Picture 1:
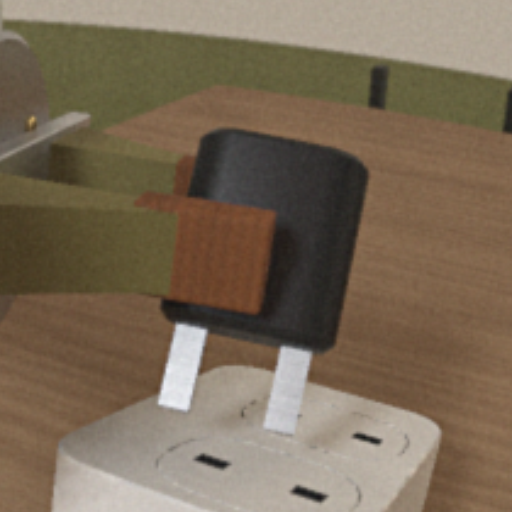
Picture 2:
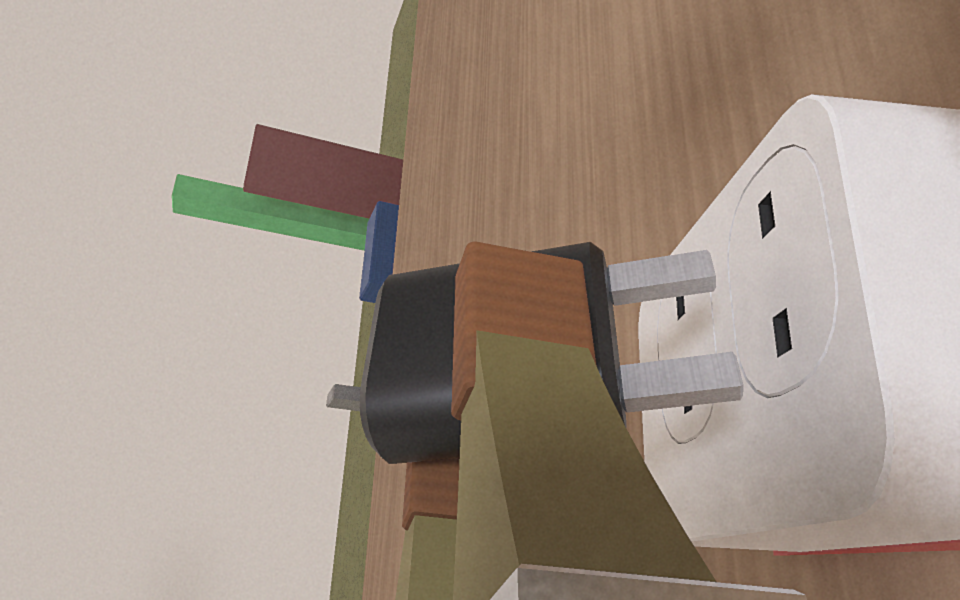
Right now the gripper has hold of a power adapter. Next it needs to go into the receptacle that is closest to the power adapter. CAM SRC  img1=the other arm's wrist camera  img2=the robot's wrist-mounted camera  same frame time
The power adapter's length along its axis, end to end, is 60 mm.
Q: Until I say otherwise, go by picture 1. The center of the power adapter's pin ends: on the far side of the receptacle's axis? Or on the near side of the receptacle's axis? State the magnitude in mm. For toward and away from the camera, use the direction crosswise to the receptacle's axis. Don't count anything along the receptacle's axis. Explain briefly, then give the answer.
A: Picture 1: tip at (225, 422), receptacle at (259, 477)
Picture 2: tip at (725, 319), receptacle at (773, 271)
Let g be the gap along the axis, d the offset away from picture 1's camera, and s the offset to the right in picture 1
s ≈ -8.9 mm
In picture 1 it looks 9.9 mm out along the axis: 0.92 g + 0.4 d + 0.01 s = 9.9
In picture 2 it looks 8.3 mm across the axis (down is positive): 0.74 d - 0.67 s = 8.3
Solving: g = 9.5 mm, d = 3.2 mm
So: far side, 3.2 mm
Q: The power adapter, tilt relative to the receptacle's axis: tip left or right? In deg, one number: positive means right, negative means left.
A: -2
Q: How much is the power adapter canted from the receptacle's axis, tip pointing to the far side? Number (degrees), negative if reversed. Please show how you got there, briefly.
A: If it were straight, the power adapter would be seen about 70° from end-on
It's seen about 91° from end-on
Its tail end leans 91 - 70 = 21° to the far side, so its tip points to the near side
So: -21
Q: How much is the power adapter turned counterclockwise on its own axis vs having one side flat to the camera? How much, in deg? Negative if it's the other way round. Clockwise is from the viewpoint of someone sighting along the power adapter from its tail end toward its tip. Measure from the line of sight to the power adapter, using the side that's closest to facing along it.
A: -4
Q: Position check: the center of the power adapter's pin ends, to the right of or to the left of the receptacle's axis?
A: left
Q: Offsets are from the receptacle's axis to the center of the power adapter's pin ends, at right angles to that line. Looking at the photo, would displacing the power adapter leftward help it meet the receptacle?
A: No
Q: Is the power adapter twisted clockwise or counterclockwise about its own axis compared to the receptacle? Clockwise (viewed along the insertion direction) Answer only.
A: counterclockwise
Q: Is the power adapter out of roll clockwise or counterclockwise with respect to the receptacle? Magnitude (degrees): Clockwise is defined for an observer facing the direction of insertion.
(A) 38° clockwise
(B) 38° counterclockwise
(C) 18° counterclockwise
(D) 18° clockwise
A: C
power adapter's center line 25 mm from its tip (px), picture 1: (252, 304)
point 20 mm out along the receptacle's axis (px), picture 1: (277, 386)
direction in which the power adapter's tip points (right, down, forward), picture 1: [-0.22, 0.97, -0.11]
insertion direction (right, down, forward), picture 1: [-0.16, 0.95, 0.26]
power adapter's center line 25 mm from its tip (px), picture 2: (573, 339)
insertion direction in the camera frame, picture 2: [0.99, 0.08, 0.07]
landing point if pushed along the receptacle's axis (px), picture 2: (781, 323)
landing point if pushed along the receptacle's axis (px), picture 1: (218, 464)
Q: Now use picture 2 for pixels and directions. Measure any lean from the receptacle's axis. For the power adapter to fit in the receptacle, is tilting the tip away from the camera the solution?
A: Yes
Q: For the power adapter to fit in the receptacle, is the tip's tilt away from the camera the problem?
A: No
